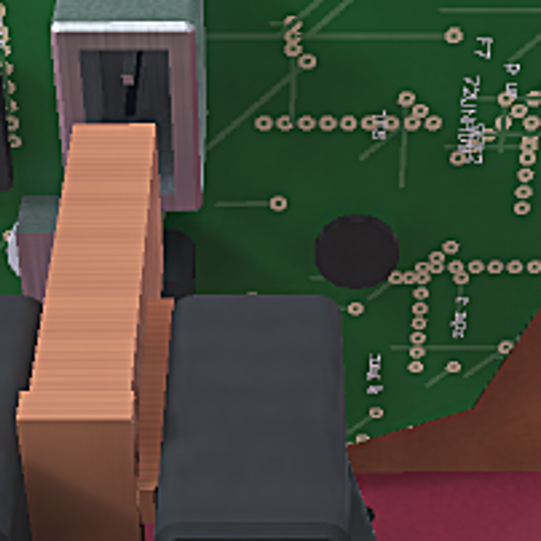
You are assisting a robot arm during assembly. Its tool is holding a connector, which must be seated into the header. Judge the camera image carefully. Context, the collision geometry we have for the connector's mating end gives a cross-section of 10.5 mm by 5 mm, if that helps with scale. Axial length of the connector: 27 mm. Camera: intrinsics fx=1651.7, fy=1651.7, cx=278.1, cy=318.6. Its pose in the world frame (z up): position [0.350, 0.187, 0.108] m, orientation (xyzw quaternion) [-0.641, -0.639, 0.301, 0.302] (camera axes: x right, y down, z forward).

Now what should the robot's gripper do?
It's lined up and straight, so push it straight in.
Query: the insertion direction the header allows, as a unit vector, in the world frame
[-1.00, 0.00, 0.00]
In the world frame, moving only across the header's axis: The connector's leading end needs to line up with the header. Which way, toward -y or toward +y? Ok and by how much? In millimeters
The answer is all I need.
0.0 mm
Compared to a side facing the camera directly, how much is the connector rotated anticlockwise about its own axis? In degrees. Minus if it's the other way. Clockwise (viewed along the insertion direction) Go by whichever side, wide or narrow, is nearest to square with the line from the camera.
+9
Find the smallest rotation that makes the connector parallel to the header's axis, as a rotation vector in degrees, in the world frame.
[0, 0, 0]
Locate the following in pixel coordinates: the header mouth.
(128,123)
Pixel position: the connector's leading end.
(120,192)
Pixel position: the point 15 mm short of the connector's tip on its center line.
(101,347)
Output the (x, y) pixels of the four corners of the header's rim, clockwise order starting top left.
(78,49), (168,49), (175,193), (91,193)
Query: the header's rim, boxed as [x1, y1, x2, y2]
[78, 49, 175, 193]
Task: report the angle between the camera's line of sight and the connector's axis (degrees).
35
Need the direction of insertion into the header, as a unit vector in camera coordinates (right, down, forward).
[0.00, -0.64, 0.77]
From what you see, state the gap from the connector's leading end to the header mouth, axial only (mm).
7.9
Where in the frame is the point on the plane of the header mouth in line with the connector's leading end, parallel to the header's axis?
(128,123)
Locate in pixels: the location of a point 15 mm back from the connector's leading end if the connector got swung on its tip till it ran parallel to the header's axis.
(101,347)
